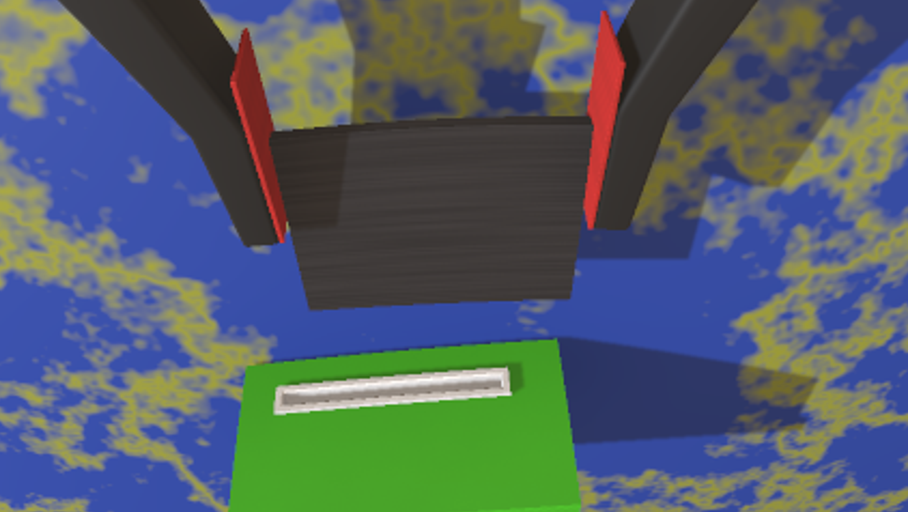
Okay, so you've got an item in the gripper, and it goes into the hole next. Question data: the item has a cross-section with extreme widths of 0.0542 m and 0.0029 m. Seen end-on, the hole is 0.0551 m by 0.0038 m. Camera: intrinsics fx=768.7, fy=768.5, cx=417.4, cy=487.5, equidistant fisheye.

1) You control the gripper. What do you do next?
Swing the item's tail end 3 deg left, pivoting on its leading end. Move the item 1.47 cm left and 0.58 cm away from the camera. Then guide it straight in.
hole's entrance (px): (390, 388)
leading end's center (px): (439, 299)
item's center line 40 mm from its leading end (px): (431, 141)
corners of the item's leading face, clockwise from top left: (310, 301), (568, 290), (570, 300), (309, 311)
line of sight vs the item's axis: 43 deg
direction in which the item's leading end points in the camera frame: [0.05, 0.48, 0.87]
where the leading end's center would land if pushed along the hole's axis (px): (452, 396)
